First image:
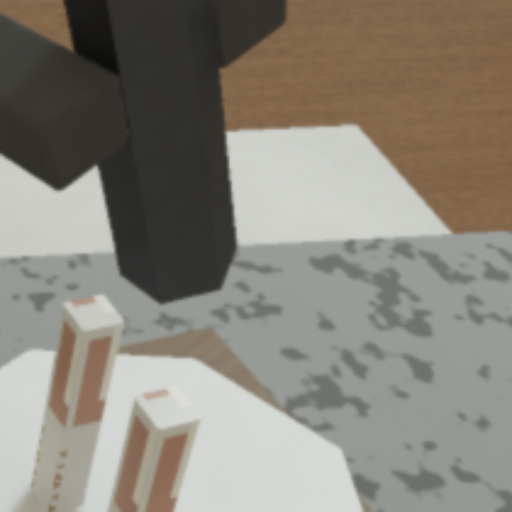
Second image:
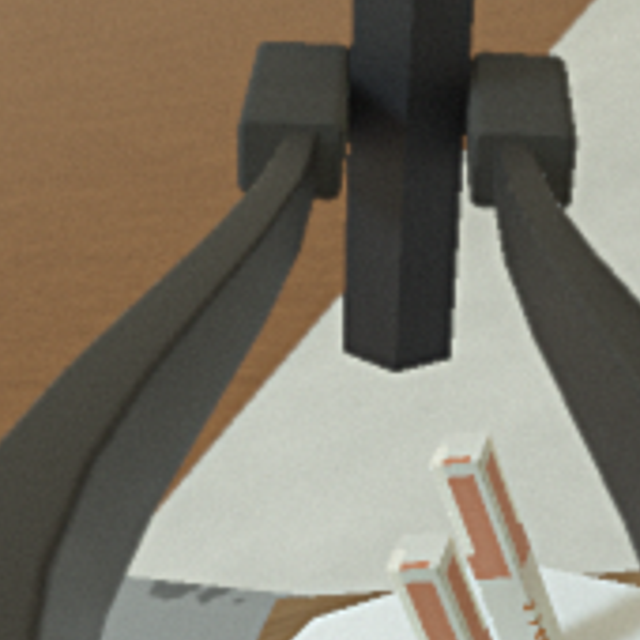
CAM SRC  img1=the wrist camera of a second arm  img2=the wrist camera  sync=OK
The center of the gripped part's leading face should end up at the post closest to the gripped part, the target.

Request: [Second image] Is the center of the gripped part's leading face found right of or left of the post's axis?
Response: left
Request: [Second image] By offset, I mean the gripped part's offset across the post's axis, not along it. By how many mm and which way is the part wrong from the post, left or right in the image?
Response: 2.4 mm left
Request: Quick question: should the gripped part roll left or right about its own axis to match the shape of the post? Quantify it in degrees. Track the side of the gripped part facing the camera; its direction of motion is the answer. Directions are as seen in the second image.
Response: 13° left
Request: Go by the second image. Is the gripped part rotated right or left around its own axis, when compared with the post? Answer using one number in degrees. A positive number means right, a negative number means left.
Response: 13
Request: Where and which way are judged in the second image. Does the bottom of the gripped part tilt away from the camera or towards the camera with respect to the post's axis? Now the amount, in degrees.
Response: 8° away
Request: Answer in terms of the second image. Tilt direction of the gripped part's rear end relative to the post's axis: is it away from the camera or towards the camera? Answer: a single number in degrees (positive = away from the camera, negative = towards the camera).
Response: -8
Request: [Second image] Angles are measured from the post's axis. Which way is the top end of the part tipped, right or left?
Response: It's tipped right.
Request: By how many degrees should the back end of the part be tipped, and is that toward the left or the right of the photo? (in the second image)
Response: 19°, toward the left.
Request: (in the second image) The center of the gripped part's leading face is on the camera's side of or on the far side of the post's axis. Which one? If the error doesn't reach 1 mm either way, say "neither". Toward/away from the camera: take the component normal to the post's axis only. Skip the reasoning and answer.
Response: camera's side
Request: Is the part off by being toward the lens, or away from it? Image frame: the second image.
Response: Toward the lens, 4.4 mm.
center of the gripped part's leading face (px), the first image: (178, 262)
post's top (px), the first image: (167, 407)
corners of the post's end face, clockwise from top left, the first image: (133, 396), (176, 385), (202, 418), (158, 429)
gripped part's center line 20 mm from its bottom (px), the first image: (159, 136)
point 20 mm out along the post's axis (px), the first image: (201, 281)
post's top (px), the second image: (459, 448)
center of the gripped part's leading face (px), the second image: (398, 340)
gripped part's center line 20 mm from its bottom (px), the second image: (405, 186)
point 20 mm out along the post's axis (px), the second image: (409, 310)
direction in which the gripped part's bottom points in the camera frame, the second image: [-0.08, 0.89, 0.45]
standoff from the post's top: 19.1 mm
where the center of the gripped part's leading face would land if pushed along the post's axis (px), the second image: (448, 473)
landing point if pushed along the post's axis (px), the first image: (149, 381)
